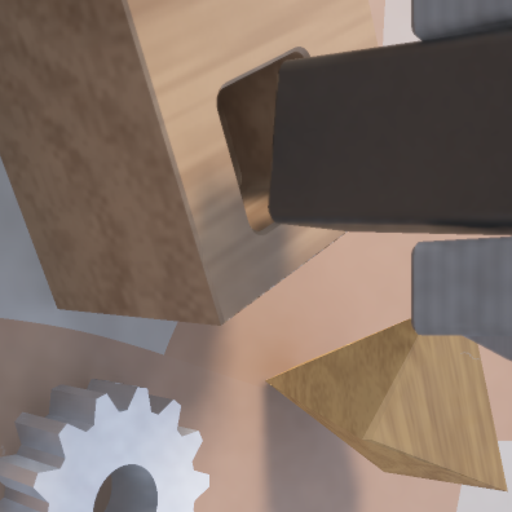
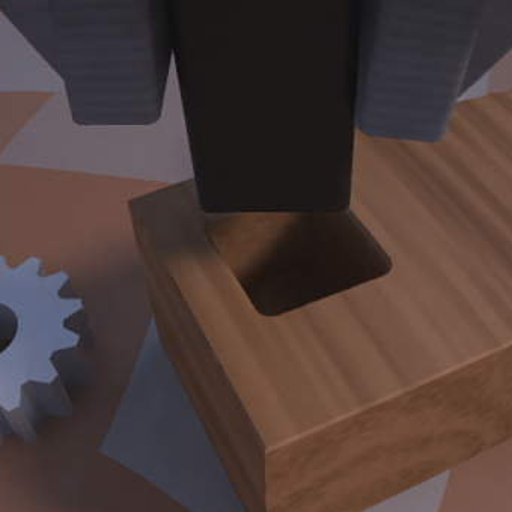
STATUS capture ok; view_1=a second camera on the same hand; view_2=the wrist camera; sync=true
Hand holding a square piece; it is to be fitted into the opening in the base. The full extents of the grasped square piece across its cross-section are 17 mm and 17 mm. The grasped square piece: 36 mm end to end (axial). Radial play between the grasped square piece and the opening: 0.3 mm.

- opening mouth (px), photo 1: x=281, y=140
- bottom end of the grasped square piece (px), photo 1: x=315, y=150
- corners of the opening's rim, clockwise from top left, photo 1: x=215, y=92, x=305, y=46, x=338, y=180, x=255, y=236
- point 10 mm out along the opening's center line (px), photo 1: x=351, y=132
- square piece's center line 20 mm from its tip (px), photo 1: x=493, y=141
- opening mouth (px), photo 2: x=295, y=243
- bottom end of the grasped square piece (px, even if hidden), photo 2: x=275, y=166
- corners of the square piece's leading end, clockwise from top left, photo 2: x=215, y=128, x=337, y=127, x=343, y=212, x=205, y=213
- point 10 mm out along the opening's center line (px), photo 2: x=296, y=183
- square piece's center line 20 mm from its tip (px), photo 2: x=267, y=24
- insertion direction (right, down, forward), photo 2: [0.06, 0.48, 0.87]
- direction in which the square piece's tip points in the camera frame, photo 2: [0.08, 0.45, 0.89]
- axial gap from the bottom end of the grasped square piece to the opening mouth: 9 mm
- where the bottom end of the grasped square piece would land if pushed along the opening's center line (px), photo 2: x=276, y=217
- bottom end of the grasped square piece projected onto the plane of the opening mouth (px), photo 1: x=255, y=156

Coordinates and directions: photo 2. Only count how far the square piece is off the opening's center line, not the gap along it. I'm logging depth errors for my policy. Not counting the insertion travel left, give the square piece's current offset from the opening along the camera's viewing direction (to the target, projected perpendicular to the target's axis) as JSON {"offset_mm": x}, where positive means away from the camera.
{"offset_mm": 5}

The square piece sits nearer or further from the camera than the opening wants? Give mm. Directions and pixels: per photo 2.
Further, 5 mm.

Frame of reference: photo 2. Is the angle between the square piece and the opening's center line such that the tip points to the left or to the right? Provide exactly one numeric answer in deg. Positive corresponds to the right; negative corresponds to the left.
1

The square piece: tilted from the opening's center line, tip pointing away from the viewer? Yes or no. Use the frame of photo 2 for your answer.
yes

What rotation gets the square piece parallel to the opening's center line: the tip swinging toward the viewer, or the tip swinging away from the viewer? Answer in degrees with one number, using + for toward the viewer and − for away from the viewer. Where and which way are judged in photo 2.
2

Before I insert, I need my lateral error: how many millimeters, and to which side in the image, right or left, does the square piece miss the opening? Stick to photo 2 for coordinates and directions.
2 mm, left

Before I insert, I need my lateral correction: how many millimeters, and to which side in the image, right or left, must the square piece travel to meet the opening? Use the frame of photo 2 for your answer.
2 mm, right

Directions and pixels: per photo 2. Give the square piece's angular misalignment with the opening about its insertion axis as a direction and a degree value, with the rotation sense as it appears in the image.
clockwise 28 deg

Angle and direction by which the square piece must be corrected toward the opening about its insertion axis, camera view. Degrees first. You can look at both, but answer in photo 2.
28° counterclockwise
